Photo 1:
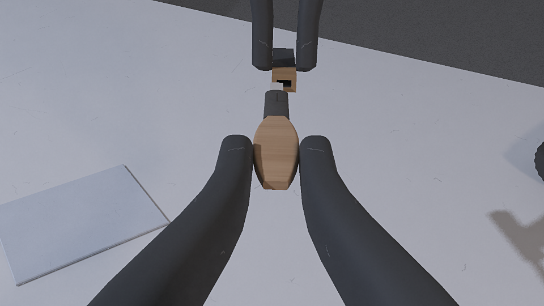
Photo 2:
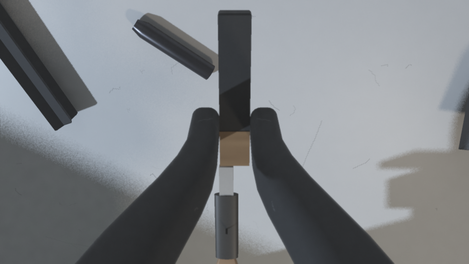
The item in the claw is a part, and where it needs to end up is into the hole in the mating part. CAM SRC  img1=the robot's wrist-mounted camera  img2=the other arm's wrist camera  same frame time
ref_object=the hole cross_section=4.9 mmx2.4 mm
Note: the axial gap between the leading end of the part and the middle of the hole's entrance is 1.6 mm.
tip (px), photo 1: (276, 84)
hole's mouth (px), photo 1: (284, 83)
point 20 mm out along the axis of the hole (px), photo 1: (284, 101)
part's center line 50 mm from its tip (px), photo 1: (276, 141)
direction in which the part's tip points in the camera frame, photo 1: [0.01, -0.41, 0.91]
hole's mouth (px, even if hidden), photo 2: (234, 161)
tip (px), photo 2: (226, 165)
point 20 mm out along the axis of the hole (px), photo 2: (234, 217)
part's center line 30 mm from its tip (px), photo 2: (226, 247)
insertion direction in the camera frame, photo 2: [0.00, -0.91, -0.40]
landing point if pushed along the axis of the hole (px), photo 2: (226, 160)
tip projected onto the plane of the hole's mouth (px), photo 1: (276, 83)

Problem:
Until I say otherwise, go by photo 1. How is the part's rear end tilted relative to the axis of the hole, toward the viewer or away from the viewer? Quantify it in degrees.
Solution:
0 deg

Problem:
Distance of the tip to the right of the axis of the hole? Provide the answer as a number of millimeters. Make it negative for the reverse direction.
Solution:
-3

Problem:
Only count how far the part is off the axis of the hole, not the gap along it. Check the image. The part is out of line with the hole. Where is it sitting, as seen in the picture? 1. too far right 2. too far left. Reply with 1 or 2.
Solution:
2

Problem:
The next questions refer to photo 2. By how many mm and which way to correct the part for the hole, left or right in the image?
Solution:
3 mm right

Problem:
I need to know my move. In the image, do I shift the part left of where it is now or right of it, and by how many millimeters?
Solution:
Right of it, 3 mm
